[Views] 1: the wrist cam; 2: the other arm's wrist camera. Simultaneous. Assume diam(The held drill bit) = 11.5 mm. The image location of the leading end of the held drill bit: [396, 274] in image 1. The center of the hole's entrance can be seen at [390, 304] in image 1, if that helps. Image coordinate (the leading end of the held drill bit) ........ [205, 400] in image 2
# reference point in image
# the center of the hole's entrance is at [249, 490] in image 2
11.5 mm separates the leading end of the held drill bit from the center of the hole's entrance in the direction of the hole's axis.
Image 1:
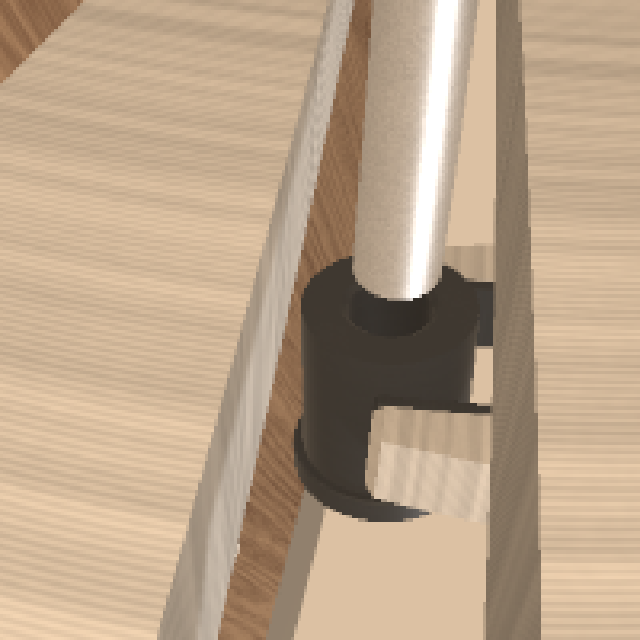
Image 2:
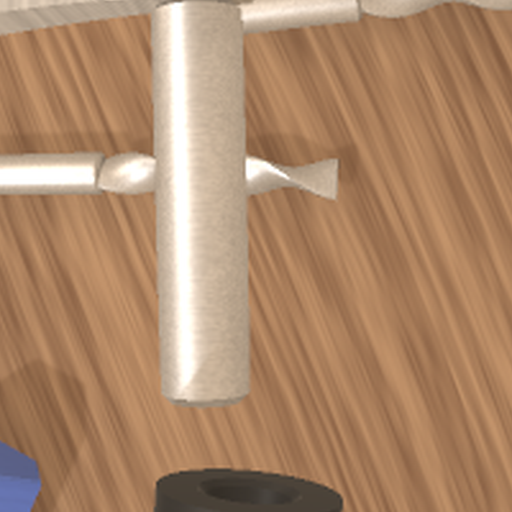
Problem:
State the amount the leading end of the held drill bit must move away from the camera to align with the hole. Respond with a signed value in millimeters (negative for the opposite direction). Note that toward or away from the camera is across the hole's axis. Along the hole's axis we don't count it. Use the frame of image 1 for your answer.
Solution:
6.8

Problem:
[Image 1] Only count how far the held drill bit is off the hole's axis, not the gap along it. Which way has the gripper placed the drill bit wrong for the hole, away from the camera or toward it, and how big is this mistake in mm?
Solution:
Toward the camera, 6.8 mm.

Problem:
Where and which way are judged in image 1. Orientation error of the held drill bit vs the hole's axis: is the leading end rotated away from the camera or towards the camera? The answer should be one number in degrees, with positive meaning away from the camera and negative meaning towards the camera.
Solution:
6

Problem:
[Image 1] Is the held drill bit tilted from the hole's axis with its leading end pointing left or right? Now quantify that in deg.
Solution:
left, 3°

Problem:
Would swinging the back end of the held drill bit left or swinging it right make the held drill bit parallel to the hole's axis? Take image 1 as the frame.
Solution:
left

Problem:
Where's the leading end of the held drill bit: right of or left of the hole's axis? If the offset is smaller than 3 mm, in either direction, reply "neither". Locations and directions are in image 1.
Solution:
neither
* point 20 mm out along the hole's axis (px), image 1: [394, 194]
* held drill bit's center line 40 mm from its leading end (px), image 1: [423, 25]
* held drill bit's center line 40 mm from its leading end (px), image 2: [198, 89]
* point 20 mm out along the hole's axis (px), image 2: [263, 339]
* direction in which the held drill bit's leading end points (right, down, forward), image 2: [0.02, 0.97, 0.25]
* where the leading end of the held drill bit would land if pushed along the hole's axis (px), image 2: [198, 487]
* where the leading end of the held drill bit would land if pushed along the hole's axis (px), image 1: [393, 336]
